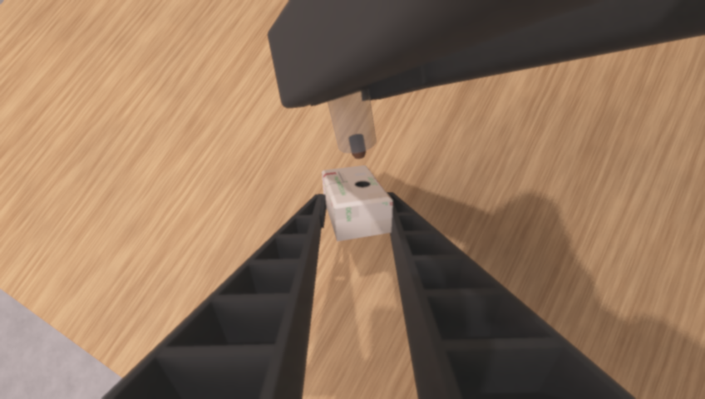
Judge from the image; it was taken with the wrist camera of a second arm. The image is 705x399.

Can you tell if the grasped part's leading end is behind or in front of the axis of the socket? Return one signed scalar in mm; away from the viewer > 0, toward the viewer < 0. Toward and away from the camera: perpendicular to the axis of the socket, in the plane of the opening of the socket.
1.1
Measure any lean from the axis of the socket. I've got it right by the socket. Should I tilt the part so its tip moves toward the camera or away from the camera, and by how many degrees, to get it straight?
Tip toward the camera, 7.7°
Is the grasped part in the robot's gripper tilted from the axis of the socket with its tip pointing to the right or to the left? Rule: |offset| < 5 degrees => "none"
right
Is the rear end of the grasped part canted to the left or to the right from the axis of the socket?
left
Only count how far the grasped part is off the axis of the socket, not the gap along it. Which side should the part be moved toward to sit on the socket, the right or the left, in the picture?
right
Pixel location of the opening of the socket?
[362, 184]
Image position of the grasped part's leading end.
[359, 156]
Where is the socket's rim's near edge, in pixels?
[362, 187]
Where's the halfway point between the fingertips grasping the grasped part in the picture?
[334, 68]
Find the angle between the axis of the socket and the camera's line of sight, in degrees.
64.7
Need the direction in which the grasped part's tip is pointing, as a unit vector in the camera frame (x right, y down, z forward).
[0.19, 0.80, 0.58]
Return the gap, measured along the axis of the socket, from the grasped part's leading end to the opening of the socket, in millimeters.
11.8
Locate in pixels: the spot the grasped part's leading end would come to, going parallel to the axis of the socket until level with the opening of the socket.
[360, 183]
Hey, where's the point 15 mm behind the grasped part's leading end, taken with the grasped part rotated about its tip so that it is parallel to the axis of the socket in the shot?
[358, 118]
